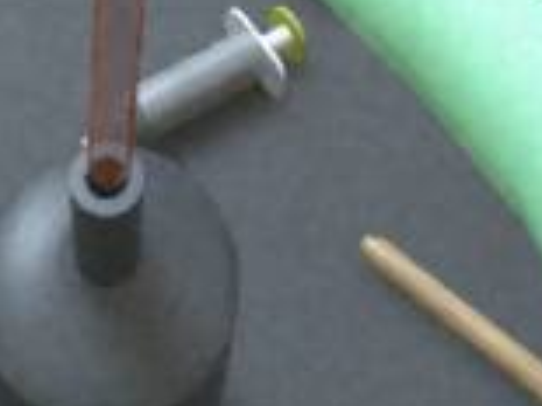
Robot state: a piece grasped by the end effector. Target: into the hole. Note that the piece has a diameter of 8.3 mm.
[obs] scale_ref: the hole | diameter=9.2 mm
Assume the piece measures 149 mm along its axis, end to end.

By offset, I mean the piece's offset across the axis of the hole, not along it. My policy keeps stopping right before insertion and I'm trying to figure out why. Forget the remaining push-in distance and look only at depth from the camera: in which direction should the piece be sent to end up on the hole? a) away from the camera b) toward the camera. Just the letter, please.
a
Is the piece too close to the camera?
Yes.
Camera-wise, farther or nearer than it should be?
Nearer
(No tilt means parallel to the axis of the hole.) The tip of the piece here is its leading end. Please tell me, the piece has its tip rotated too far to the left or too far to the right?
Too far to the left.
